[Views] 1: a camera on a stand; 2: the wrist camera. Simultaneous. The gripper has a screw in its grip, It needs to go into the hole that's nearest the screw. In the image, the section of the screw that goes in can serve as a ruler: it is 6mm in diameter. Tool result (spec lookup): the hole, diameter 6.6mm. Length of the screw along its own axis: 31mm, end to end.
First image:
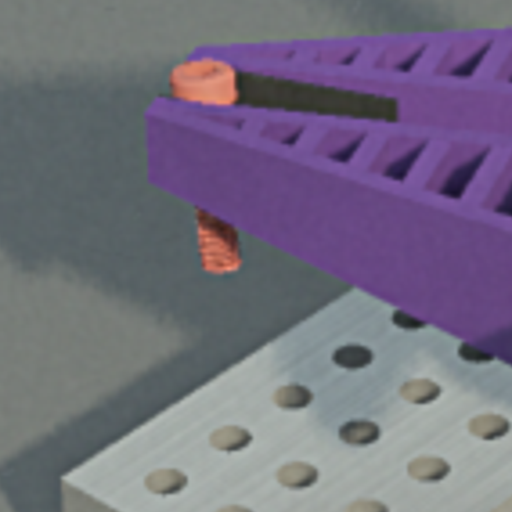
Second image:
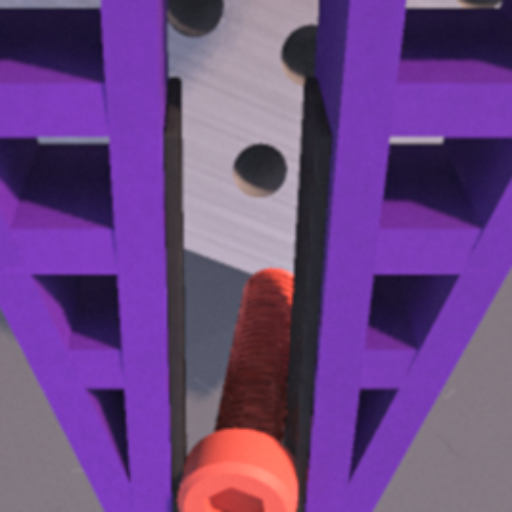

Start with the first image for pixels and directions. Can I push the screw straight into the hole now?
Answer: Not yet. Swing the screw's back end 3° to the right and 10° nearer to the camera, pivoting on its leading end. Then guide it straight in.
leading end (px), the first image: (221, 264)
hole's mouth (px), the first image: (230, 438)
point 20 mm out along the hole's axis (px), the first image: (225, 331)
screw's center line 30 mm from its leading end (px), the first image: (201, 75)
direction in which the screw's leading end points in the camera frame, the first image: [0.08, 0.93, 0.37]
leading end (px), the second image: (273, 293)
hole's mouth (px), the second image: (259, 170)
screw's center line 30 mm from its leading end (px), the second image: (236, 505)
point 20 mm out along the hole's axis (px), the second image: (267, 240)
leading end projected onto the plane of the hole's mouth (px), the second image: (260, 171)
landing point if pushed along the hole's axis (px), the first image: (229, 438)
